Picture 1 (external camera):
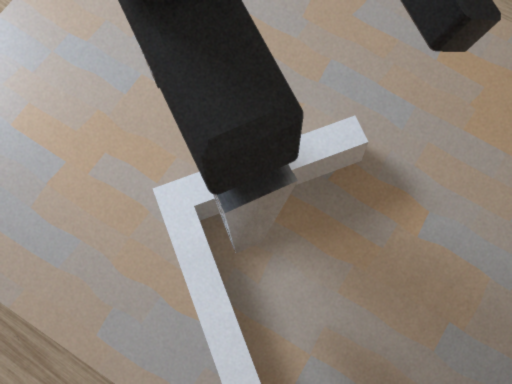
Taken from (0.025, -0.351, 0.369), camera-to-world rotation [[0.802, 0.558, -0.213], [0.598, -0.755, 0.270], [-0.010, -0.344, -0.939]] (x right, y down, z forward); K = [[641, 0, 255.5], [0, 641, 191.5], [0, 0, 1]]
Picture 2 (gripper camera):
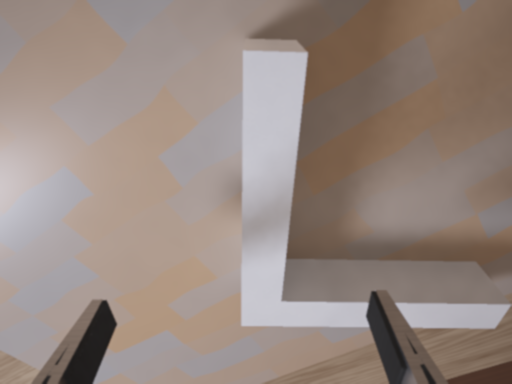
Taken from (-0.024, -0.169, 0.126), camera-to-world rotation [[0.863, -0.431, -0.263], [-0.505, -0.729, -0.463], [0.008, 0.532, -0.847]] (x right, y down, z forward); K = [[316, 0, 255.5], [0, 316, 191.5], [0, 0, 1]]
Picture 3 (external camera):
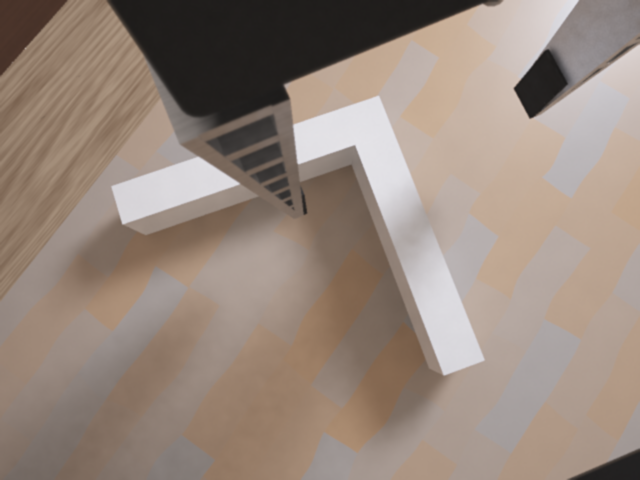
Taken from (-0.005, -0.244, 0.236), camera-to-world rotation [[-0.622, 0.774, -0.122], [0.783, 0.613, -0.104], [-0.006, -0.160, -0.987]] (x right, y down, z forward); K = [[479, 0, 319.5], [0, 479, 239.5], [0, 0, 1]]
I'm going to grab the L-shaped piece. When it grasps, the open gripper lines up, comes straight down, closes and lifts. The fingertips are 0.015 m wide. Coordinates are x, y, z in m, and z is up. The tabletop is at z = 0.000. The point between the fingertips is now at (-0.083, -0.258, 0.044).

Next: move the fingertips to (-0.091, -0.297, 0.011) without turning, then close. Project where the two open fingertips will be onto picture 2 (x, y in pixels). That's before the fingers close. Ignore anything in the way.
(176, 305) and (361, 299)

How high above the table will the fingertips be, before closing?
0.011 m

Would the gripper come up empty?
Yes

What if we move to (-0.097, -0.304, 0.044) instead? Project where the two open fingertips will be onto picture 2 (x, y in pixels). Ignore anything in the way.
(160, 374) and (373, 368)

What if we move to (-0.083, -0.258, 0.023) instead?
(129, 273) and (354, 265)

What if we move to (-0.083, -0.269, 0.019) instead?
(149, 280) and (360, 273)

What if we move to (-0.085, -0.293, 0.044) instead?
(164, 355) and (390, 348)

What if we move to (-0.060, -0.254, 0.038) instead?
(156, 274) and (417, 265)

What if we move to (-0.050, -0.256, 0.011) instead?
(191, 225) and (415, 217)

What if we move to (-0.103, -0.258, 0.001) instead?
(114, 255) and (306, 249)
